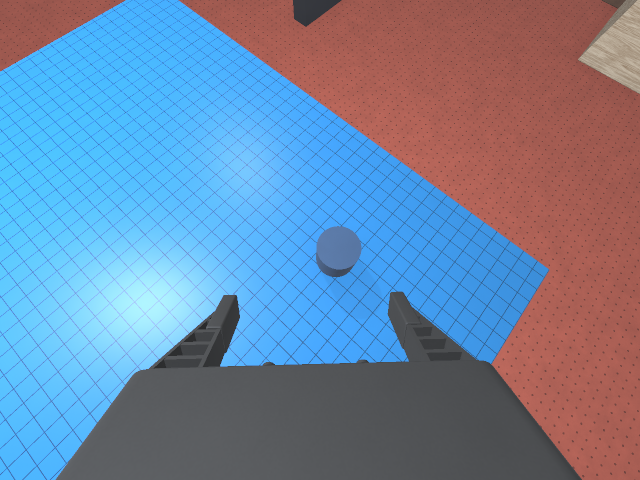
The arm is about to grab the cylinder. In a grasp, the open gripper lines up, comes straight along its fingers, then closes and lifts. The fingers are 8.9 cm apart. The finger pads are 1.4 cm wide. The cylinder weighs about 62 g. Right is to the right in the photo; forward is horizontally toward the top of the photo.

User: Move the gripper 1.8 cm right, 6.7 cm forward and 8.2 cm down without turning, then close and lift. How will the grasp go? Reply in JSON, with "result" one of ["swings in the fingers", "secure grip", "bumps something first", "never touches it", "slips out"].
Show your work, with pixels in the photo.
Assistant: Open fingertips: [287, 240] and [378, 239]
Their height above the table: 5.1 cm
Way in: clear.
Between the pads: nothing. They close 0.3 cm short of it.
Answer: {"result": "never touches it"}
